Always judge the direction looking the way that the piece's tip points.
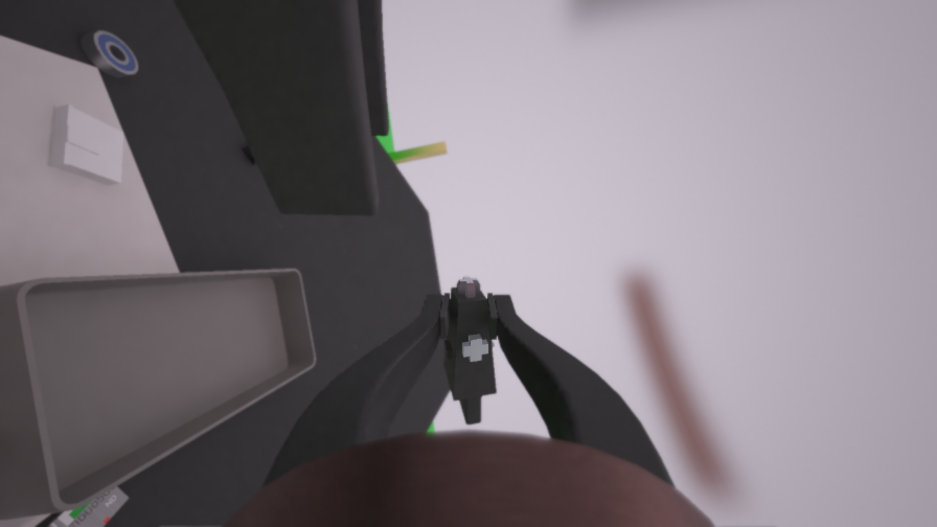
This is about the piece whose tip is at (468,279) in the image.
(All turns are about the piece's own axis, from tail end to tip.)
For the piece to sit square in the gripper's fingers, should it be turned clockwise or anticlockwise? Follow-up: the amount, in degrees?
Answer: anticlockwise, 14 degrees

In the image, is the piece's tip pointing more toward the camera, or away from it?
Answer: toward
